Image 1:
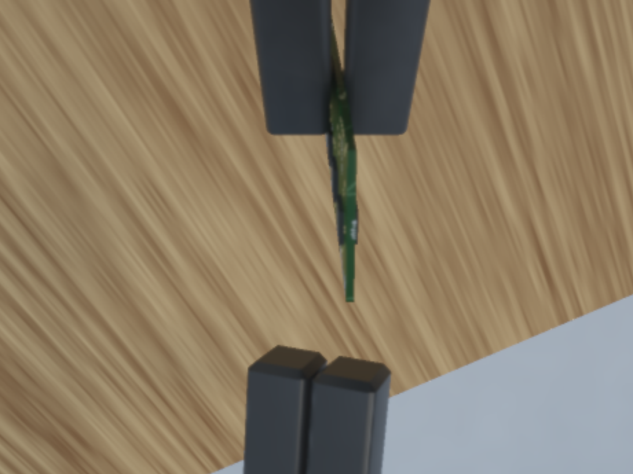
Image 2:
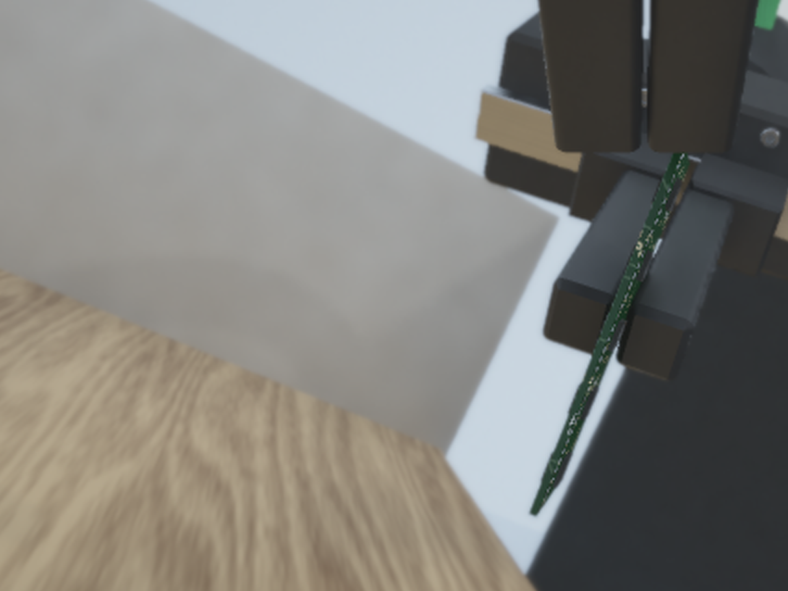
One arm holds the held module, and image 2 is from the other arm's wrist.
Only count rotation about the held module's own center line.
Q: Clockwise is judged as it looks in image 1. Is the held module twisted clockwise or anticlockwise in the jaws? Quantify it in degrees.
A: anticlockwise, 4°
